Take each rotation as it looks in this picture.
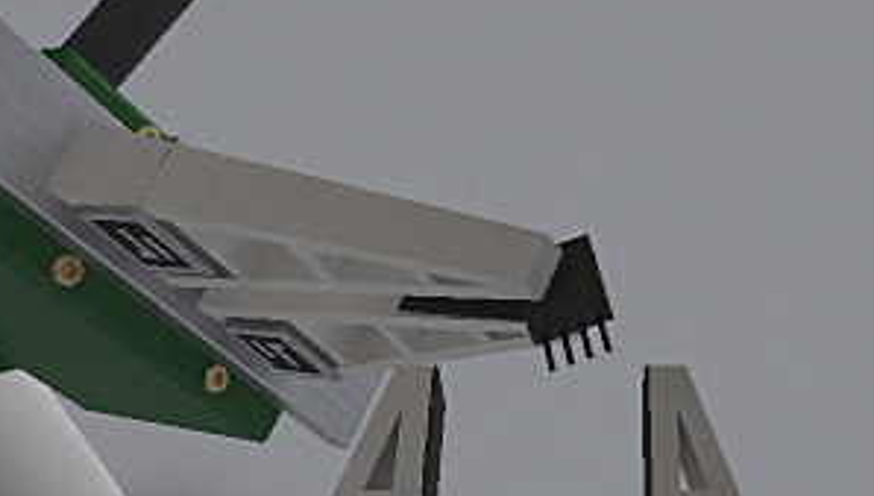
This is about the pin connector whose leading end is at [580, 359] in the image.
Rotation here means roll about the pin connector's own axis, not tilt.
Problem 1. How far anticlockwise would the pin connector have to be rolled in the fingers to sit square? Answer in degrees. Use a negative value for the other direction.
12.2
